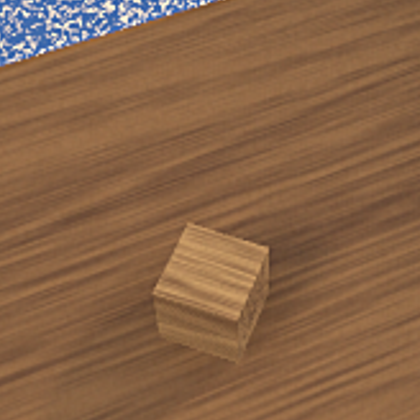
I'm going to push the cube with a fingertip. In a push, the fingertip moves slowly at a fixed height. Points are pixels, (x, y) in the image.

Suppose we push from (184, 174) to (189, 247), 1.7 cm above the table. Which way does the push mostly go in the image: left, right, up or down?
down

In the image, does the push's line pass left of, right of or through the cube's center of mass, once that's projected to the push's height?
Left of it

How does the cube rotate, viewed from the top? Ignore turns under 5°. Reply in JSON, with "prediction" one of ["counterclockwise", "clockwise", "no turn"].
{"prediction": "counterclockwise"}
